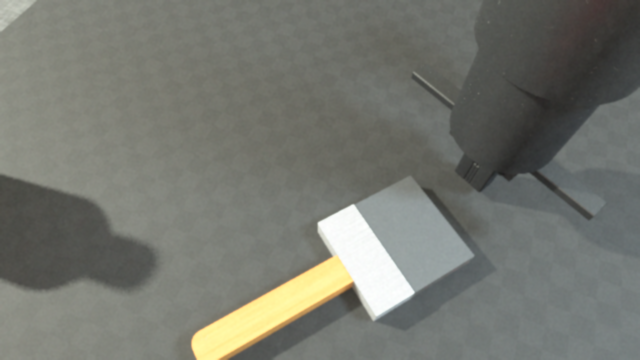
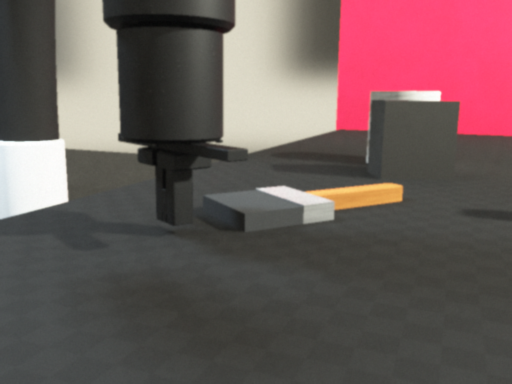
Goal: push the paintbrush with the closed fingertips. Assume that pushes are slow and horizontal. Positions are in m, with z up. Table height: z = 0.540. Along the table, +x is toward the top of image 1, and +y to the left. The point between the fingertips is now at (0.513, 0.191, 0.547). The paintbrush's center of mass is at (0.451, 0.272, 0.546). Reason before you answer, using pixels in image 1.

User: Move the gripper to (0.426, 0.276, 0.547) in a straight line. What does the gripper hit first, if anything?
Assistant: Path of the gripper's tip: (473, 176) to (353, 305)
Height above the table: 0.007 m to 0.007 m
After 0.031 m, a finger hits the paintbrush at (428, 197).
Answer: The paintbrush
